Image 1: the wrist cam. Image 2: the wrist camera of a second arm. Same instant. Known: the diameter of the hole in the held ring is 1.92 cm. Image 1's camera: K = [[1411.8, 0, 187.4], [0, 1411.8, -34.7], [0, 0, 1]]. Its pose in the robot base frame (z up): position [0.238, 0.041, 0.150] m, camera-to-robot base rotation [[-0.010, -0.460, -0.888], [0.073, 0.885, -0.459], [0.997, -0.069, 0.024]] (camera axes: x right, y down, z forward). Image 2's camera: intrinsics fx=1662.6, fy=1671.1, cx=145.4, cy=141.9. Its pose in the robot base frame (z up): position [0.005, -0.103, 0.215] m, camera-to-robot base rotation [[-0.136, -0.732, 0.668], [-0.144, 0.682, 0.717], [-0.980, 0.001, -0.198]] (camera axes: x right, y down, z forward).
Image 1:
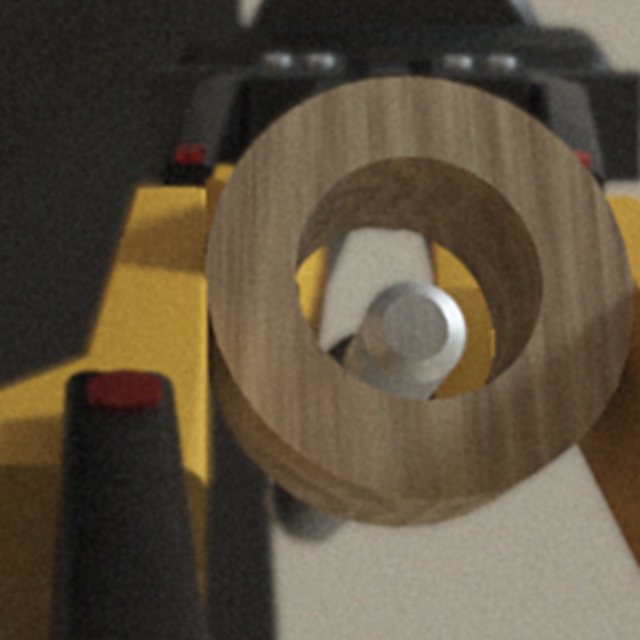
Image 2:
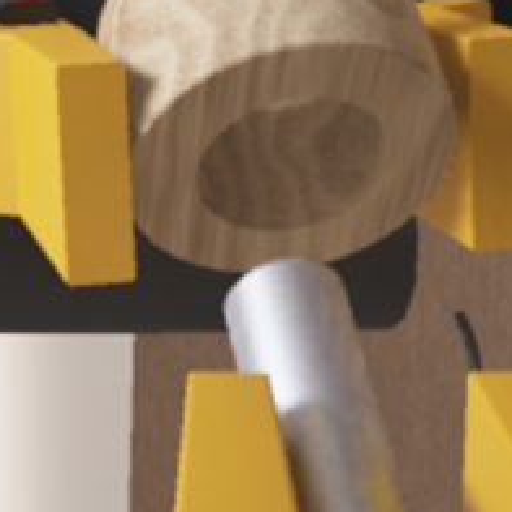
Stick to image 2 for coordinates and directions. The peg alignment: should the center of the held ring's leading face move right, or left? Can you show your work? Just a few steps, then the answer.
Leading end at [293, 167], peg at [280, 282]
Gap along the axis ≈ 17.2 mm
Pushed straight on, it lands at [332, 308]
Its miss has a component of 43.8 px right
Scale that way ≈ 11.25 px/mm
Offset = 43.8 / 11.25 = 3.9 mm
Answer: Left
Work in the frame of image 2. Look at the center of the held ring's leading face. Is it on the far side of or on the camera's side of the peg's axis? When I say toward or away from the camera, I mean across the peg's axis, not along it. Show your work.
Image 2: leading end at [293, 167], peg at [280, 282]
Image 1: leading end at [387, 331], peg at [416, 326]
Let g be the gap along the axis, d the offset away from image 2's camera, and s the offset to the right in image 2
s ≈ 3.9 mm
In image 2 it looks 10.5 mm out along the axis: 0.81 g - 0.59 d + 0.01 s = 10.5
In image 1 it looks -1.8 mm out along the axis: 0.27 g - 0.92 d - 0.29 s = -1.8
Solving: g = 17.1 mm, d = 5.7 mm
Answer: Far side
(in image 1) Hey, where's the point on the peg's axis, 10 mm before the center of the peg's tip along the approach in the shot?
[431, 302]
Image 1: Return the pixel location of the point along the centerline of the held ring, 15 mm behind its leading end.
[410, 289]
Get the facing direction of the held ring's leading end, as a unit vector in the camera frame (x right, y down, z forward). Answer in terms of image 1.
[0.00, 0.46, 0.89]
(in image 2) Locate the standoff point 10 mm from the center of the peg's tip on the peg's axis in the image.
[258, 196]
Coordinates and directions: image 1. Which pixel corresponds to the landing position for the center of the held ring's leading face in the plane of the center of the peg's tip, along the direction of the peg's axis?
[365, 370]
